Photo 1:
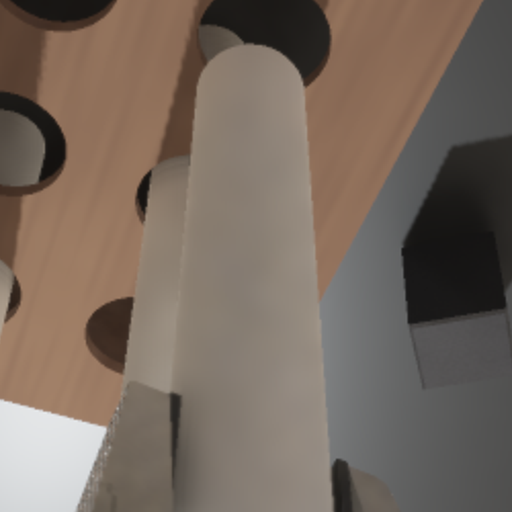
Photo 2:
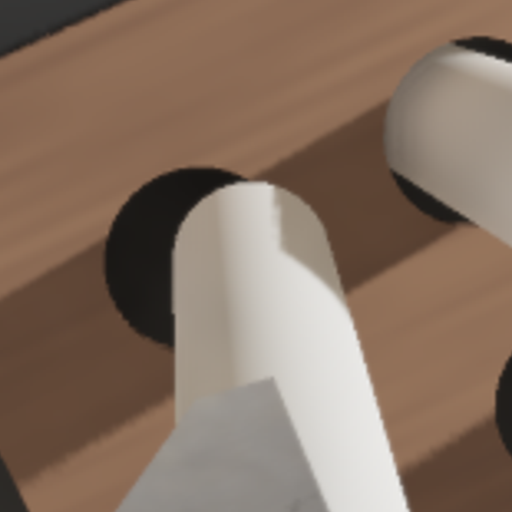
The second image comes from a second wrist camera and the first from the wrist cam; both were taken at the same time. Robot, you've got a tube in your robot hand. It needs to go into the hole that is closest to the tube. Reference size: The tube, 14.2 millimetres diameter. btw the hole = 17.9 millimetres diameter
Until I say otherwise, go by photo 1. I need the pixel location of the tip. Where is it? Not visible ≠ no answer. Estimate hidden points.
(250, 92)
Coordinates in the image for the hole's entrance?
(264, 42)
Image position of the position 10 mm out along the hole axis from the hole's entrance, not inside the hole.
(262, 82)
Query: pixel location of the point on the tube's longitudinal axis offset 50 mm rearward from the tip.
(248, 302)
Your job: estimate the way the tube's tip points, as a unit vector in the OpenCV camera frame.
[-0.01, -0.60, 0.80]
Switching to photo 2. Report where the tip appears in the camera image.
(251, 257)
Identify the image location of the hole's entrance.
(199, 262)
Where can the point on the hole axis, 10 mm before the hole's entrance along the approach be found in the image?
(213, 282)
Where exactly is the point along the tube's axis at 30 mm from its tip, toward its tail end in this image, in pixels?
(266, 356)
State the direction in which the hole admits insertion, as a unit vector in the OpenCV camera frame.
[-0.18, -0.28, 0.94]
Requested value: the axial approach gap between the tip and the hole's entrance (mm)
6.2 mm
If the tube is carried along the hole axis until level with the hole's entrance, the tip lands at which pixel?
(241, 245)
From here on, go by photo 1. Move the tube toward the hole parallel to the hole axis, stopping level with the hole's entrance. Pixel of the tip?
(251, 67)
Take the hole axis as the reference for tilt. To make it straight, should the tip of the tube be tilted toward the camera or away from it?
The tip should be tilted 8° toward the camera.
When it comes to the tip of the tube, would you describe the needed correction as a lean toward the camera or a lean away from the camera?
Toward
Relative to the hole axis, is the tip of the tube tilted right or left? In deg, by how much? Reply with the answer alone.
left, 1°
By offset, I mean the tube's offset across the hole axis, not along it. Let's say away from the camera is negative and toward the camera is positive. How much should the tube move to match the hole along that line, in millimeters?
+4.0 mm
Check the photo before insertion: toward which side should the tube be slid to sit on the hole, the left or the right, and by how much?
The right, 1.5 mm
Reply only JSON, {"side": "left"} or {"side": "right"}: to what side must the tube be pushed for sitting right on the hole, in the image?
{"side": "right"}
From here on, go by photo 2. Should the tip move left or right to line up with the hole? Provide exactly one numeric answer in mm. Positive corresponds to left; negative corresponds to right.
4.0
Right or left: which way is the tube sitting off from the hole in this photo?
right
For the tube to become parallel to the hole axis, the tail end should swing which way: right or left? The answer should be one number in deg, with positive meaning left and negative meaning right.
-6
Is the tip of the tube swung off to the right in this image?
Yes.
